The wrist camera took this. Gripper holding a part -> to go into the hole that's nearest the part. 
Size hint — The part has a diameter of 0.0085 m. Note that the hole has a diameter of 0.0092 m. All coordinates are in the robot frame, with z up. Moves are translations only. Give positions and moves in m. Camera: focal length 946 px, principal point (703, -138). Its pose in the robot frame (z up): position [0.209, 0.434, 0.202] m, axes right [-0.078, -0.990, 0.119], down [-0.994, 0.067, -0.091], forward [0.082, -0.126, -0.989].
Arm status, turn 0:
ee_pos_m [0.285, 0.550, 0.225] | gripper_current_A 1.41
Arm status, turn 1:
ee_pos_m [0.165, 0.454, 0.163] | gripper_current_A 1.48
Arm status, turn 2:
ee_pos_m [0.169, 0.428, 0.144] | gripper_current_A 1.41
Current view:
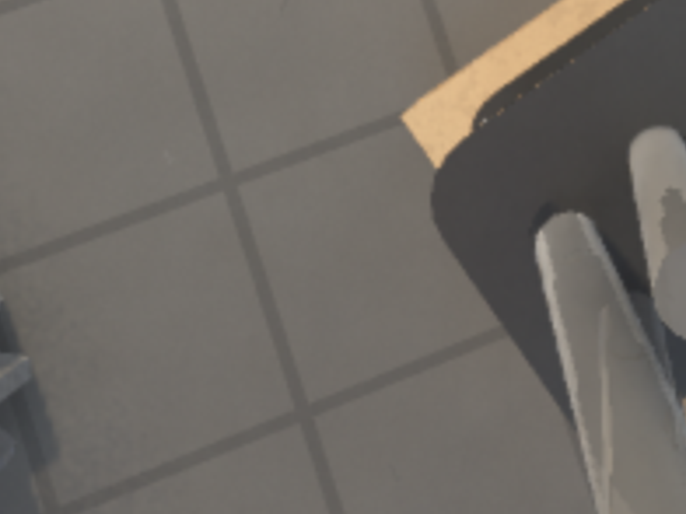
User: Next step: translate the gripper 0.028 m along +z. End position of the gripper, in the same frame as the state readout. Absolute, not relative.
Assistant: [0.169, 0.428, 0.172]
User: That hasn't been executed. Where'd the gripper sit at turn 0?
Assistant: [0.285, 0.550, 0.225]
